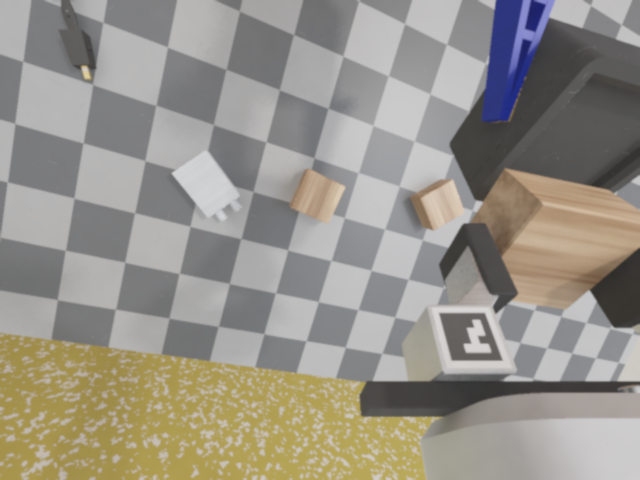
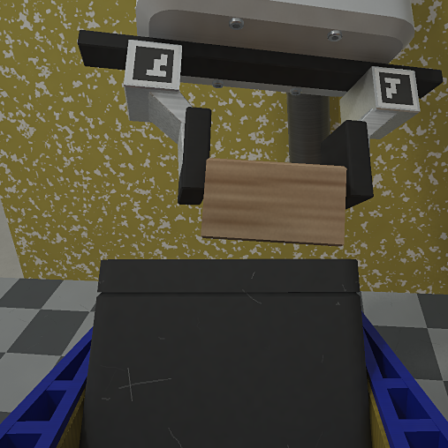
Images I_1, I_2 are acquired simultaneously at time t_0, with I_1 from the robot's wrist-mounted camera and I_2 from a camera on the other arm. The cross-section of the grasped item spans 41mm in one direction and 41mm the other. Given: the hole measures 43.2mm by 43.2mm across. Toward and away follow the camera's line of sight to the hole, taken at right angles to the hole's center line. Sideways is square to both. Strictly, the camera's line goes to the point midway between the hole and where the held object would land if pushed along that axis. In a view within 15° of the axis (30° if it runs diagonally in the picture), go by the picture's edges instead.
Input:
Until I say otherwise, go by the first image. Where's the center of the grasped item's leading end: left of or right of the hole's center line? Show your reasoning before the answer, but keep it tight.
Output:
Leading end at (520, 224), hole at (585, 157)
Gap along the axis ≈ 11.4 mm
Pushed straight in, it lands at (508, 204)
Its miss has a component of 89.8 px left
Scale that way ≈ 3.23 px/mm
Offset = 89.8 / 3.23 = 27.8 mm
So: left

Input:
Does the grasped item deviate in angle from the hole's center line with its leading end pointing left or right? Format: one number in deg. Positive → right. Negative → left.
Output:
-9

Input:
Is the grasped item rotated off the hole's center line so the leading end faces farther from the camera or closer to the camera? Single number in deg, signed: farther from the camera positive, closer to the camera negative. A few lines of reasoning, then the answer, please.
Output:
Leading end at (520, 224)
20 mm back along its center line: (550, 258)
If it were straight, that would be at (544, 267)
The difference has a component of 4.6 px closer to the camera
At about 1.46 px/mm, that's 4.6 / 1.46 = 3.2 mm
Its rear end leans asin(3.2 / 20) = 9° that way, so its leading end points farther from the camera
So: 9

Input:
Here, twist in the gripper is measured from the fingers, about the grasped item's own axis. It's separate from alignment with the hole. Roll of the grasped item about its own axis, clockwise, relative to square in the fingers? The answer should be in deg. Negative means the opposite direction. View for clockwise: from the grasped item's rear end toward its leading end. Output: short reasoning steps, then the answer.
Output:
Across its leading end, its midline runs from (492, 260) to (555, 180)
Square in the fingers, that would run from (501, 261) to (544, 179)
So it's rolled about 11° clockwise
So: 11

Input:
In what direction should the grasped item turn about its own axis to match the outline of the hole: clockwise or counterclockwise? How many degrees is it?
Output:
clockwise, 2°

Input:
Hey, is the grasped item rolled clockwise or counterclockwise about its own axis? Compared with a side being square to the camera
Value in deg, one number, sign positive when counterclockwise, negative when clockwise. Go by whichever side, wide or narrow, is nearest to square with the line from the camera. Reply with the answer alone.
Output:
29

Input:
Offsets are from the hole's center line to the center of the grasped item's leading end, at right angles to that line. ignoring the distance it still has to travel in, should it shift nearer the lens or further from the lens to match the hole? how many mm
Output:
nearer the lens, 3.8 mm

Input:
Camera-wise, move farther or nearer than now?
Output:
Nearer
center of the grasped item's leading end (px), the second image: (269, 235)
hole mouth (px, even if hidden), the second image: (235, 266)
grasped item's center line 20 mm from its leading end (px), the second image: (272, 174)
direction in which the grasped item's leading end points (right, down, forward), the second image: [-0.06, 0.99, -0.13]
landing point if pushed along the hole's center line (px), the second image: (269, 271)

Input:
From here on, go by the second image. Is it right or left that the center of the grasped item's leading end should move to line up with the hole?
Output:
left

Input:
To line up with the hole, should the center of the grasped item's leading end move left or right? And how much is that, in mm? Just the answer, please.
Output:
left, 10.0 mm

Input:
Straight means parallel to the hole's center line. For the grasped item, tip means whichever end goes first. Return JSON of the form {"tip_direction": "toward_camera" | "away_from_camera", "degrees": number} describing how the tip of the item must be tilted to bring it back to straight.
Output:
{"tip_direction": "toward_camera", "degrees": 13}

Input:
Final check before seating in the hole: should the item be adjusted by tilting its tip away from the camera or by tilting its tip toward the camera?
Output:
It should be adjusted by tilting its tip 13° toward the camera.
